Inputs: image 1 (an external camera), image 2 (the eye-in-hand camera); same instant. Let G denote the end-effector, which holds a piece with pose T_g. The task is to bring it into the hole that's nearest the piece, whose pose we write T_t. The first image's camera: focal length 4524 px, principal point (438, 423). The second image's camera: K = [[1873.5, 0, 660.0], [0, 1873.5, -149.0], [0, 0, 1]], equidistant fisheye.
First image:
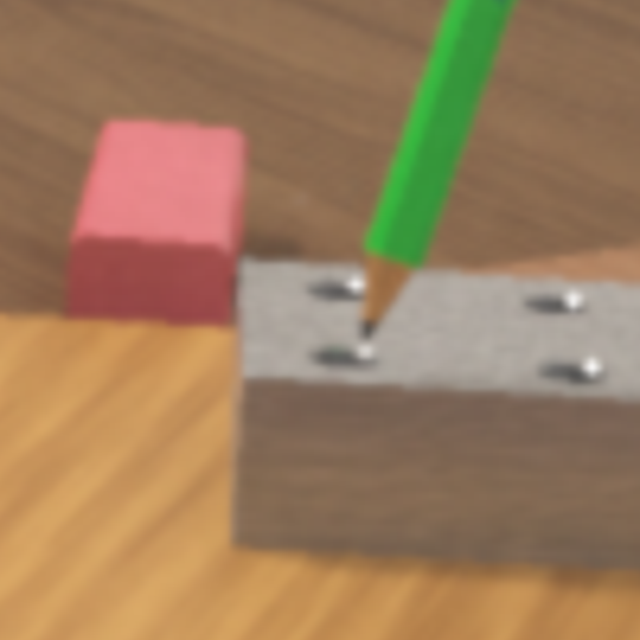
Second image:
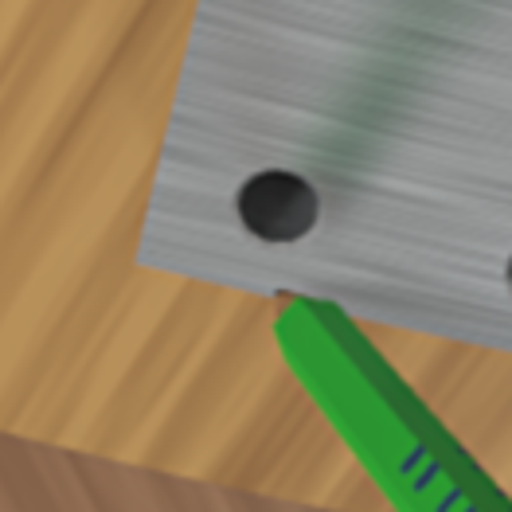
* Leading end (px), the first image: (363, 342)
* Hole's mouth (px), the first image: (344, 357)
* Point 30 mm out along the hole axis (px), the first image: (359, 156)
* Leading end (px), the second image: (278, 291)
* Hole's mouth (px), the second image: (278, 210)
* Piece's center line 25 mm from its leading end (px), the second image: (344, 373)
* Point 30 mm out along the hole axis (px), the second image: (264, 344)
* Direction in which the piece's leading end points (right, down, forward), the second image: [-0.45, -0.13, 0.89]
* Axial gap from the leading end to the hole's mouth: 5 mm
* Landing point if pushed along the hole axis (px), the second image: (280, 271)
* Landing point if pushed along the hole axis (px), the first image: (361, 374)
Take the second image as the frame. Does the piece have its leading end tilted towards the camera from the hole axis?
No
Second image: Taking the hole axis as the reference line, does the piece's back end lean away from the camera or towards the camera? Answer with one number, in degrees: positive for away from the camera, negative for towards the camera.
-11
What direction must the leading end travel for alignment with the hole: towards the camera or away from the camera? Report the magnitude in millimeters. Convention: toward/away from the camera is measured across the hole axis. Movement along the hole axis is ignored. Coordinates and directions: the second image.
8 mm towards
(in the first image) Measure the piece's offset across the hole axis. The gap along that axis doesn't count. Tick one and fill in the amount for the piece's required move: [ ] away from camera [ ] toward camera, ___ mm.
Away from camera, 8 mm
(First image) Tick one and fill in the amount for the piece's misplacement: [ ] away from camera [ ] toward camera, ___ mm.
Toward camera, 8 mm
